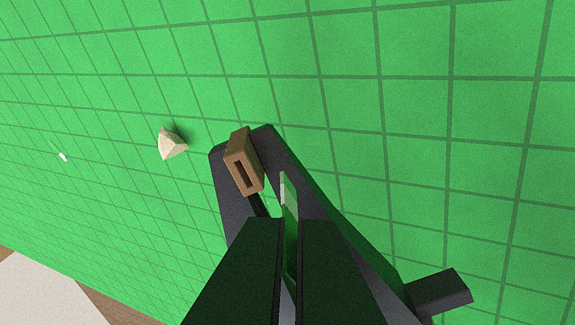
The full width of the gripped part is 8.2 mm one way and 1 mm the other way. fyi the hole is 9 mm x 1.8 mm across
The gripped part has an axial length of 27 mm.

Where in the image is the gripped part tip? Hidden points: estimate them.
[288, 181]
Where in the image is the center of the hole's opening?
[243, 174]
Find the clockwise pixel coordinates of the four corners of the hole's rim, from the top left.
[234, 162], [239, 160], [253, 185], [247, 188]
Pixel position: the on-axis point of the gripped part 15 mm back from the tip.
[290, 231]
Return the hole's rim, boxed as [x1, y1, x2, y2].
[234, 160, 253, 188]
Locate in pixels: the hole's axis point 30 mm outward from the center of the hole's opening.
[234, 232]
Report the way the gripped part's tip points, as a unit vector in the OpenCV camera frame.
[-0.04, -0.72, 0.70]
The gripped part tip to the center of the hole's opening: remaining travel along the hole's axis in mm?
15 mm
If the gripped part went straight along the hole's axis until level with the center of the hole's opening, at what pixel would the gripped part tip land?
[286, 158]
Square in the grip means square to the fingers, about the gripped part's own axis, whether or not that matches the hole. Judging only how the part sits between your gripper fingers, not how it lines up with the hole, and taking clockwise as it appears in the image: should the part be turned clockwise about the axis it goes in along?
Yes
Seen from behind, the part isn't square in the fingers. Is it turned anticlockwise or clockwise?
anticlockwise
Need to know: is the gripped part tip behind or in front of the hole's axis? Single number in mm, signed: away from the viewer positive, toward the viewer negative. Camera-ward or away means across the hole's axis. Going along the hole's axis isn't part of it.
-6
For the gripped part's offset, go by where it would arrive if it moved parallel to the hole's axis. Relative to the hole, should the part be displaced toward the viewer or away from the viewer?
Away from the viewer
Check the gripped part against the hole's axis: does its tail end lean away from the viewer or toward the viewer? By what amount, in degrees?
Away, 23 deg
